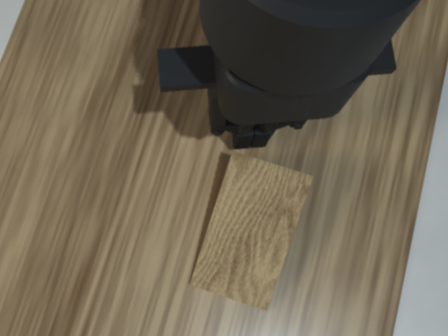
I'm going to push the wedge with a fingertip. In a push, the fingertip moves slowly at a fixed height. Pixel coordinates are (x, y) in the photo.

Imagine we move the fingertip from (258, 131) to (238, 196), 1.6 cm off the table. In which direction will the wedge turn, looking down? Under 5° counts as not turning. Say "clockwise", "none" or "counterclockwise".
counterclockwise
